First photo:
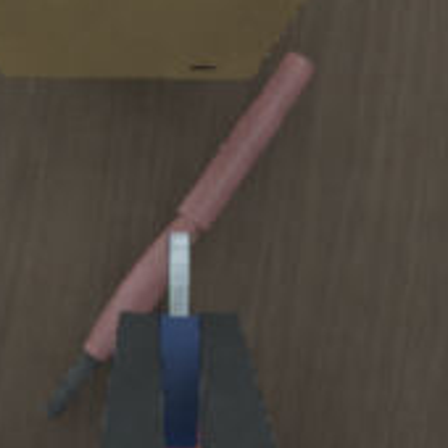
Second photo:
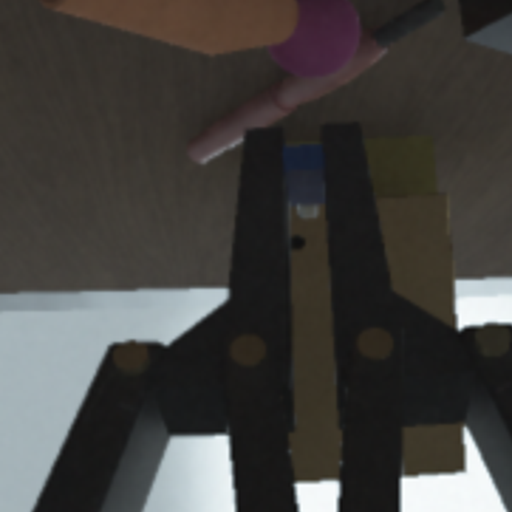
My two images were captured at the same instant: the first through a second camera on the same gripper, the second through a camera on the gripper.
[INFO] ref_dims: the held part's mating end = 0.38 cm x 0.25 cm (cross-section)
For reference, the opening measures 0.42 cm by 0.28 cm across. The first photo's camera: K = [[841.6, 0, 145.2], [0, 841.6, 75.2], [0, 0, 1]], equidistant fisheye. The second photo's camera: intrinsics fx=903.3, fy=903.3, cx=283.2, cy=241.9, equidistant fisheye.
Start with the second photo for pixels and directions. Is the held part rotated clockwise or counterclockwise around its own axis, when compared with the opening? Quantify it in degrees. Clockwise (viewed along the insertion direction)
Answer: Can't tell exactly from this view: somewhere between 8.0° clockwise and 30.0° counterclockwise. A closer look or another angle would help.
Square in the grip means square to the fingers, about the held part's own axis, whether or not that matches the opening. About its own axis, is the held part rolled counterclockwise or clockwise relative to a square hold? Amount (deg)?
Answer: Unclear from this view: probably between 30.0° clockwise and 8.0° counterclockwise. A closer look or another angle would help.
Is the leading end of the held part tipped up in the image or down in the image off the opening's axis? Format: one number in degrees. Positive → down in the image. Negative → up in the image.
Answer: 0.1
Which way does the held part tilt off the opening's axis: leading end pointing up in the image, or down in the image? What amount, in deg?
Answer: down, 0.1°
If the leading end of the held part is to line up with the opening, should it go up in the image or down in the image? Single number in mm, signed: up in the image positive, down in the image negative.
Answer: -0.2
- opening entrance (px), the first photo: (202, 68)
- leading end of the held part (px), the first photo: (180, 233)
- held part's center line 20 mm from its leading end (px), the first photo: (179, 362)
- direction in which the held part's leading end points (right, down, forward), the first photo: [0.01, -0.98, 0.19]
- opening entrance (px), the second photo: (294, 242)
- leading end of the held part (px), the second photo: (308, 212)
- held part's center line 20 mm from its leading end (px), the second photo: (305, 182)
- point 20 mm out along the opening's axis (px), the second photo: (290, 221)
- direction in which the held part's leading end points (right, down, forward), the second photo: [0.05, 0.21, 0.98]
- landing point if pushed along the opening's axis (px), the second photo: (311, 241)
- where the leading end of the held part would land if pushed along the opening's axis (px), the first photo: (180, 68)
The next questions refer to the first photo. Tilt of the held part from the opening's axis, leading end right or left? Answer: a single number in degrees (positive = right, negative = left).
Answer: 0.0
